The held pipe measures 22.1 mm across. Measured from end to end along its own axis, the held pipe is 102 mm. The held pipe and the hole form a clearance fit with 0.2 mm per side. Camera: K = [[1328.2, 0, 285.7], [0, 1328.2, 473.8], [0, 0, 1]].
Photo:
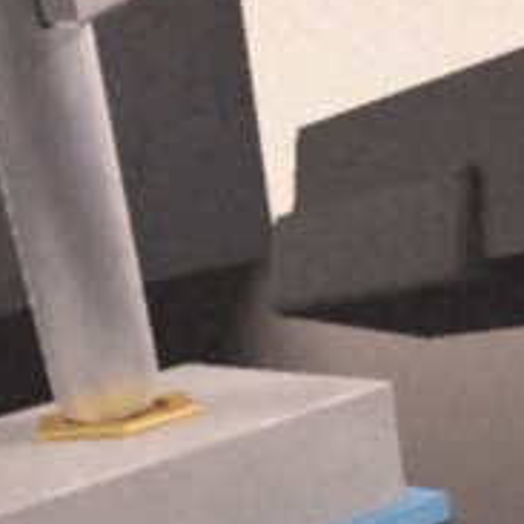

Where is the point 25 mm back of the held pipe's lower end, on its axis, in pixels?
(85, 286)

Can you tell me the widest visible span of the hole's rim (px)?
108

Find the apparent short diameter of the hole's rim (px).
21

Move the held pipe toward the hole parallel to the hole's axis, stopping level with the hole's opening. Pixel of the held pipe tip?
(111, 411)

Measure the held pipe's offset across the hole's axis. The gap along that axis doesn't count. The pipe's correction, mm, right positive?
1.0 mm

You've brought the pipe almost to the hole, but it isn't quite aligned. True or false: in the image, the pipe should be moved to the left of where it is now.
False

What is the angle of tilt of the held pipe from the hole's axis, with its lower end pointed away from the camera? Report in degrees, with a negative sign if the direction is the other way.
+20.1

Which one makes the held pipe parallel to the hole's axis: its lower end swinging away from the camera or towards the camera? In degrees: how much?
20.1° towards

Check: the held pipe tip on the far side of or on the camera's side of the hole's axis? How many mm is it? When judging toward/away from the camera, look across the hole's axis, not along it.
Unclear from this view: probably between 6.0 mm to the camera's side and 7.0 mm to the far side. A closer look or another angle would help.

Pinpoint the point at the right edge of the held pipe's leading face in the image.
(160, 382)

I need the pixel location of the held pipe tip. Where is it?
(108, 392)

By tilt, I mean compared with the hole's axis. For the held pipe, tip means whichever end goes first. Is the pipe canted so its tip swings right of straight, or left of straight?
Right

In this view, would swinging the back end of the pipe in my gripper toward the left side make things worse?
Yes

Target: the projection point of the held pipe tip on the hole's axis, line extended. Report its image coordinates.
(113, 392)

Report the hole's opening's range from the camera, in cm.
28.1 cm

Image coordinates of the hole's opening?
(116, 411)

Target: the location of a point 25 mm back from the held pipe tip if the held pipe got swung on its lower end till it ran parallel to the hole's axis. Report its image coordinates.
(87, 274)

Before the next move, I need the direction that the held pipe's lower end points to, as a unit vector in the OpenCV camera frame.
[0.11, 0.81, 0.58]

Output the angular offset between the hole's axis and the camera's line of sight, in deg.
78.6

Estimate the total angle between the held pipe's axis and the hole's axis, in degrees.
20.2
